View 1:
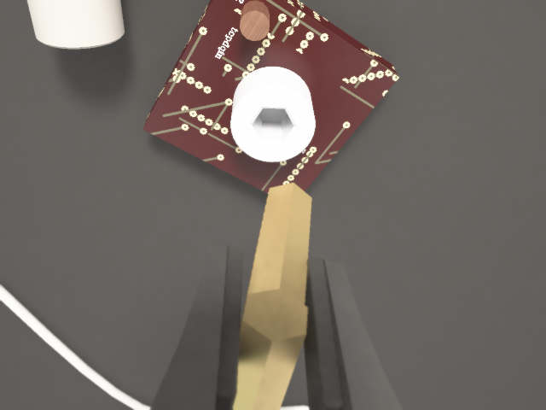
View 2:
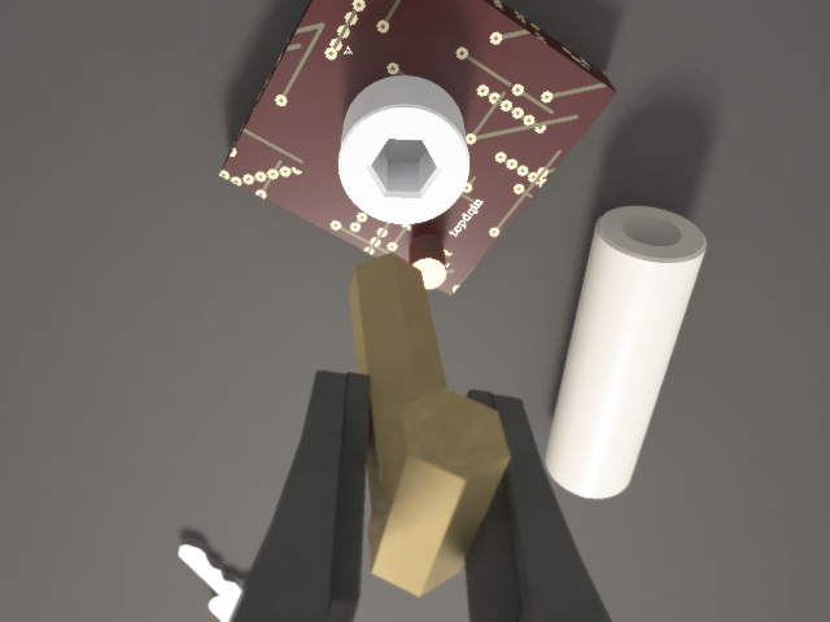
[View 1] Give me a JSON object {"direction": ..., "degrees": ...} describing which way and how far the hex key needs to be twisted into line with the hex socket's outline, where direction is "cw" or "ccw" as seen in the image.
{"direction": "cw", "degrees": 21}
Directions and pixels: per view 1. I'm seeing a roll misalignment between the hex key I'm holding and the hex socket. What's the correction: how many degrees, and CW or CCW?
21° CW
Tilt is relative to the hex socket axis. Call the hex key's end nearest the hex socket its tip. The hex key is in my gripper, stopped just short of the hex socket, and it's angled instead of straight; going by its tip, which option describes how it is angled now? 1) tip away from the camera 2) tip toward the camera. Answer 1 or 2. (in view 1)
1
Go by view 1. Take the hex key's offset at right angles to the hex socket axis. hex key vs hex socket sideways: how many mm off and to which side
2 mm, right
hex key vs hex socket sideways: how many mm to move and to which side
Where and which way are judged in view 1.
2 mm, left
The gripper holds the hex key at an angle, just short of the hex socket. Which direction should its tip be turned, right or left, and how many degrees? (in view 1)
Left, 6 degrees
